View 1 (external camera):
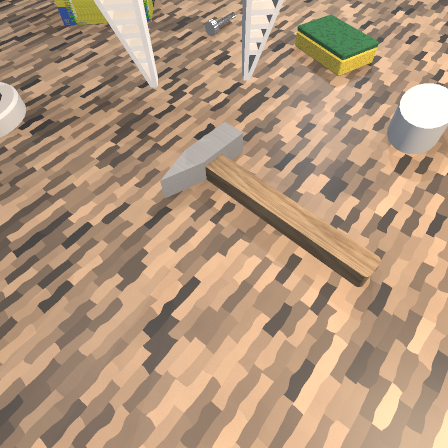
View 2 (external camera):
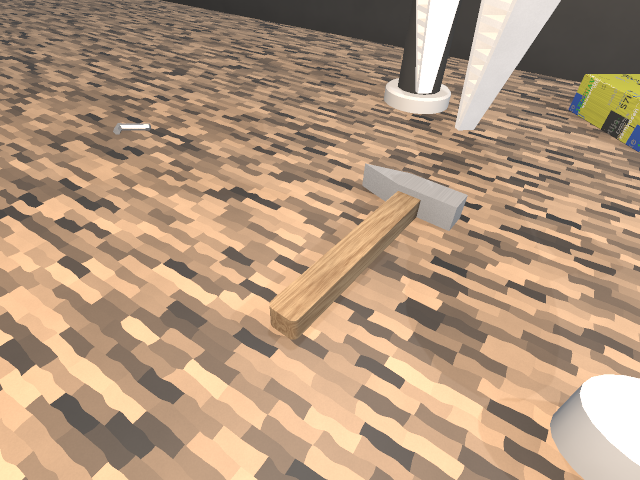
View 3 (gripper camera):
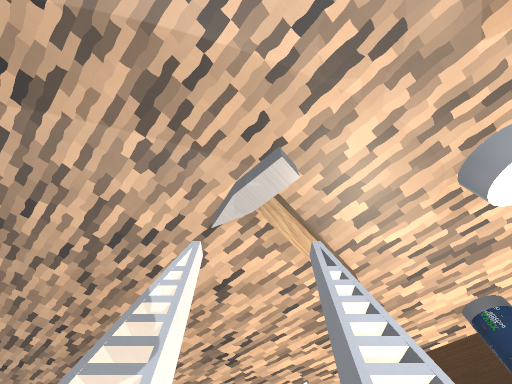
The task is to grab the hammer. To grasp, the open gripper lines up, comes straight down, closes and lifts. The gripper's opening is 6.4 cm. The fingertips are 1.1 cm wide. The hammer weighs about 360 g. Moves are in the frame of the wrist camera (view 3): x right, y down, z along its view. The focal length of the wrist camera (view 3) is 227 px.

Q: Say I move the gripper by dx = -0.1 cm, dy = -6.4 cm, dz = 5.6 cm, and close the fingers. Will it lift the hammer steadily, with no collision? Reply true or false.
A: false
